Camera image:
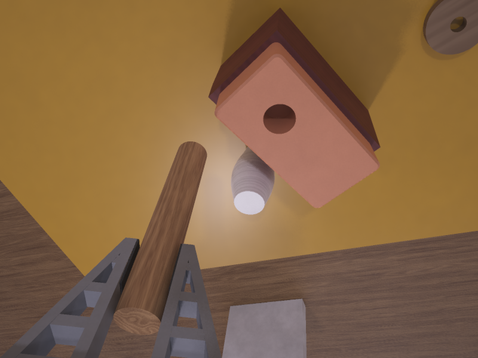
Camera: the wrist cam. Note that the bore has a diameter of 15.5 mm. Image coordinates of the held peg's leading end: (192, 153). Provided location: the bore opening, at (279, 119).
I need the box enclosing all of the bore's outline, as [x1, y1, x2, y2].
[263, 104, 295, 133]

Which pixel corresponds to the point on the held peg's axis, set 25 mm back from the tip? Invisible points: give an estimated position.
(182, 185)

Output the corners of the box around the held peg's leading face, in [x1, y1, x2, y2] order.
[177, 141, 206, 165]

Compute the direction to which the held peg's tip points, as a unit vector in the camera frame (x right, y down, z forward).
[0.08, -0.61, 0.79]

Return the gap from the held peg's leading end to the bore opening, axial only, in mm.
7

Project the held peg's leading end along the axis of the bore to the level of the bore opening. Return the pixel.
(194, 147)

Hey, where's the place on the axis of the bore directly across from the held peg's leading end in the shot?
(279, 125)

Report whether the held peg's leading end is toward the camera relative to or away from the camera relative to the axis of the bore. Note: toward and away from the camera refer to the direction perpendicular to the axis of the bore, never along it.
away

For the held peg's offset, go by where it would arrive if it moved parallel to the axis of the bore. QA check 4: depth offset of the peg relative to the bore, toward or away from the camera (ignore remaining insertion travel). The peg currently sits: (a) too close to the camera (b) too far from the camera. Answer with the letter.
b

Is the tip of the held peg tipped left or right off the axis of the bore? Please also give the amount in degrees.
1.0° right

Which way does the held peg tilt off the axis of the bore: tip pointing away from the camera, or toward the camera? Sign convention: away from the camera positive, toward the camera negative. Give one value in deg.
-4.1
